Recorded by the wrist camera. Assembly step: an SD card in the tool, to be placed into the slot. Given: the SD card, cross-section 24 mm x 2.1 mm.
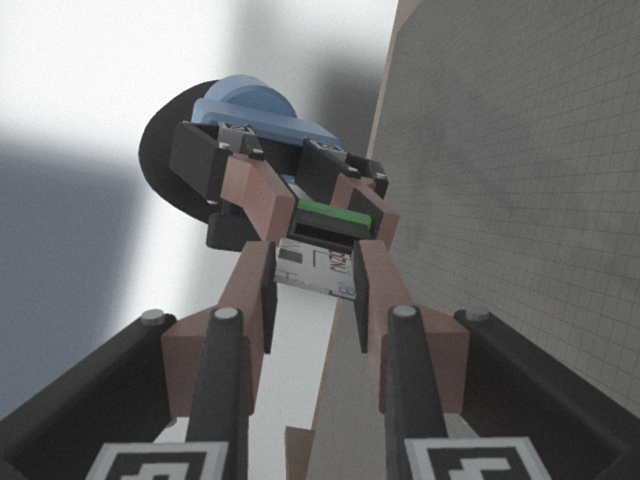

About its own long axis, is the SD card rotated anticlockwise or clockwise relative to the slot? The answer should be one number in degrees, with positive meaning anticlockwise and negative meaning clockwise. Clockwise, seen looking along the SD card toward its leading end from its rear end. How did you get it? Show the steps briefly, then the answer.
Across its leading end, its midline runs from (280, 239) to (348, 257)
Matched to the slot, that would run from (280, 240) to (348, 257)
So it's rolled about 1° clockwise
=> -1
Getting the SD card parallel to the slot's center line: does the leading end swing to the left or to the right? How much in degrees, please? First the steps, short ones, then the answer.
Leading end at (314, 248)
30 mm back along its center line: (315, 285)
If it were straight, that would be at (315, 286)
The difference has a component of 0.2 px to the left
At about 3.48 px/mm, that's 0.2 / 3.48 = 0.1 mm
Its rear end leans asin(0.1 / 30) = 0° that way
=> 0°
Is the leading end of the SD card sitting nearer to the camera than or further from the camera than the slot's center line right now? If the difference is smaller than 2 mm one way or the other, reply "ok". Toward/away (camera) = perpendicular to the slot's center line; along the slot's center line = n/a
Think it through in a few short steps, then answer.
Leading end at (314, 248), slot at (330, 236)
Gap along the axis ≈ 11.7 mm
Pushed straight in, it lands at (314, 237)
Its miss has a component of 0.1 px further from the camera
Scale that way ≈ 2.61 px/mm
Offset = 0.1 / 2.61 = 0.0 mm
=> ok
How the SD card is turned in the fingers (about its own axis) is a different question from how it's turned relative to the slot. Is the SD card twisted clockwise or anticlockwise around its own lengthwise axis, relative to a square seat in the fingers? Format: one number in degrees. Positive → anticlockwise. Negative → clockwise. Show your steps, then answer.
Across its leading end, its midline runs from (280, 239) to (348, 257)
Square in the fingers, that would run from (279, 249) to (350, 248)
So it's rolled about 16° clockwise
=> -16
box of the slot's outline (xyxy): [294, 222, 366, 249]
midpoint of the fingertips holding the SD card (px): (315, 271)
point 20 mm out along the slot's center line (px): (332, 257)
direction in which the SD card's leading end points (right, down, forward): [-0.01, -0.34, 0.94]
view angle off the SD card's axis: 21°
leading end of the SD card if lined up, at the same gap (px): (331, 247)
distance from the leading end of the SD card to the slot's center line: 5.7 mm
